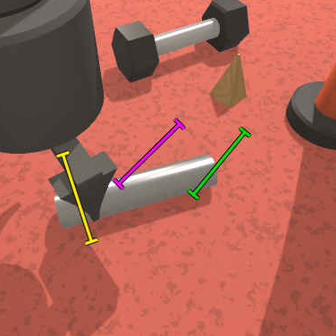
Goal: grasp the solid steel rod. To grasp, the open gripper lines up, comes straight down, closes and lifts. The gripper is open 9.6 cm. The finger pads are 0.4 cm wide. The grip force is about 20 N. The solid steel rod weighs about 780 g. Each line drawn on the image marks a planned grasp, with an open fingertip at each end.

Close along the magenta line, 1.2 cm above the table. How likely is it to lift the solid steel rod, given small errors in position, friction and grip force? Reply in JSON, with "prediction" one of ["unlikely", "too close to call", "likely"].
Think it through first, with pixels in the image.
Open fingertips: [118, 183] and [179, 124]
Way in: a finger hits the solid steel rod at [114, 179].
Answer: {"prediction": "unlikely"}
